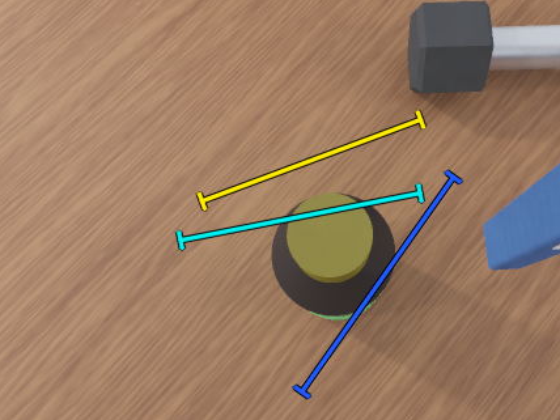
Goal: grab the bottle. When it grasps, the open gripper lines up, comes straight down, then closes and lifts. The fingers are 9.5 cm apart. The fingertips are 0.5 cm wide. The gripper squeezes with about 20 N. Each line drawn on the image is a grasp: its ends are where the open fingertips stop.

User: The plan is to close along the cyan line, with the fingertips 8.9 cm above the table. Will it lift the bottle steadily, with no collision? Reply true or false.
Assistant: false
